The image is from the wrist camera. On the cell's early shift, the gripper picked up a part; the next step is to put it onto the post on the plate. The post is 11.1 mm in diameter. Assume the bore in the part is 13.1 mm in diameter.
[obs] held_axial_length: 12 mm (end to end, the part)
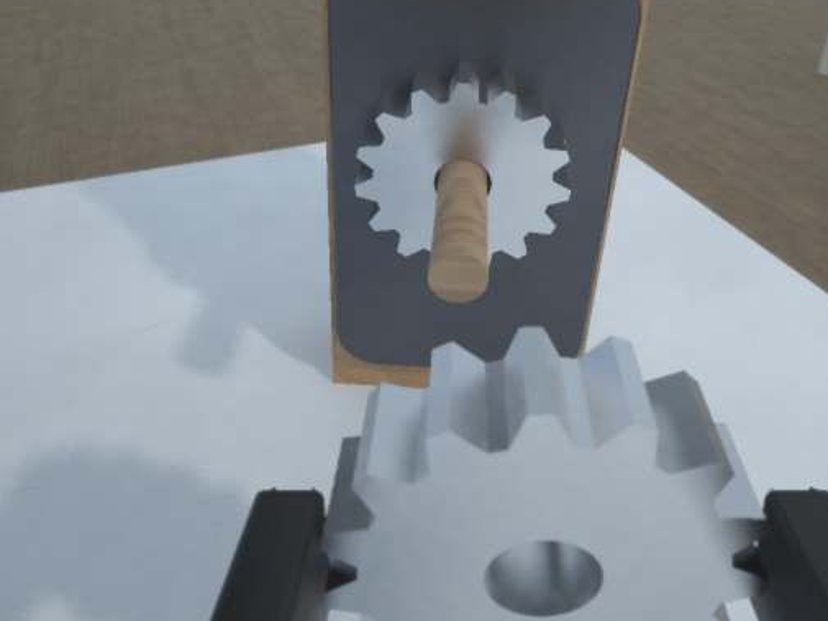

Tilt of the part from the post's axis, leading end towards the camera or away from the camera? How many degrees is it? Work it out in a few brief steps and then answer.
Leading end at (534, 481)
10 mm back along its center line: (541, 559)
If it were straight, that would be at (540, 560)
The difference has a component of 1.4 px towards the camera
At about 5.54 px/mm, that's 1.4 / 5.54 = 0.3 mm
Its back end leans asin(0.3 / 10) = 2° that way, so its leading end points away from the camera
Answer: 2° away
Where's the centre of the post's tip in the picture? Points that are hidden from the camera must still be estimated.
(458, 278)
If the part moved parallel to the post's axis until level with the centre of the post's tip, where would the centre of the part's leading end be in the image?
(518, 268)
